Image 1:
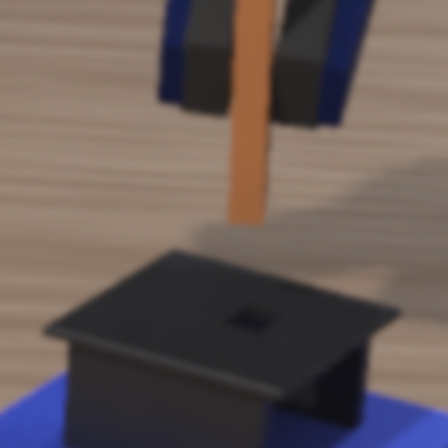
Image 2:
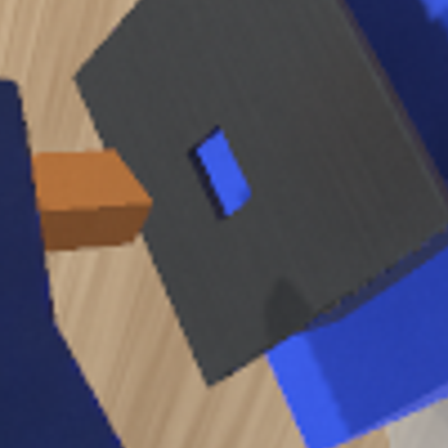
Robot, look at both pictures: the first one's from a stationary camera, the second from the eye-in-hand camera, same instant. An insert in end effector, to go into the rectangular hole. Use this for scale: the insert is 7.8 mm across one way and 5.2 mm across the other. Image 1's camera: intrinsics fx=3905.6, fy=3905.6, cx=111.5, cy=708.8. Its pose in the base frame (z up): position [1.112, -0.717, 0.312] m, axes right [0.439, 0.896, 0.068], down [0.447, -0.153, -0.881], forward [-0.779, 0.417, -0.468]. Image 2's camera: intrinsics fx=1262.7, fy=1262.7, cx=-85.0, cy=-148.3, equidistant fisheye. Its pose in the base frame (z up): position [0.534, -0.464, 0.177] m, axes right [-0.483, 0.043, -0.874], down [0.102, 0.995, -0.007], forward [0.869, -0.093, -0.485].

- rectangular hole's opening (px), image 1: (253, 319)
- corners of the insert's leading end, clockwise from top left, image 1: (233, 201), (267, 203), (262, 225), (227, 223)
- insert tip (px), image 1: (247, 213)
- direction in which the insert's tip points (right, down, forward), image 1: [-0.02, 0.84, 0.54]
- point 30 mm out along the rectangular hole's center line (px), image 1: (270, 131)

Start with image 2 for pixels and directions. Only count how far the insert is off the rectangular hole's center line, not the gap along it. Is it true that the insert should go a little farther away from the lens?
Yes

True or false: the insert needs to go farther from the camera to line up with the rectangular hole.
True
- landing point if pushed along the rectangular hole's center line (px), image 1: (238, 310)

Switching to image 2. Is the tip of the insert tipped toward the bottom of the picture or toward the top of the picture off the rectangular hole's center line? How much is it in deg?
down, 5°
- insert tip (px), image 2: (123, 196)

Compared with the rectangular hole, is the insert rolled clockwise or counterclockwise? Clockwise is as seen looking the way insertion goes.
counterclockwise

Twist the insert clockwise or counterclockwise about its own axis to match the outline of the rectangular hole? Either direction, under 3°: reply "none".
clockwise
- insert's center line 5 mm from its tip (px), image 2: (79, 200)
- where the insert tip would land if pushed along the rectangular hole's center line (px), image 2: (243, 172)
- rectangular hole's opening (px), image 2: (218, 173)

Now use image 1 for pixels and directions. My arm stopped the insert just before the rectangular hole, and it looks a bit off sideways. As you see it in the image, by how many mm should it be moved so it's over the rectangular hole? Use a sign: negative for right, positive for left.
-2.4 mm
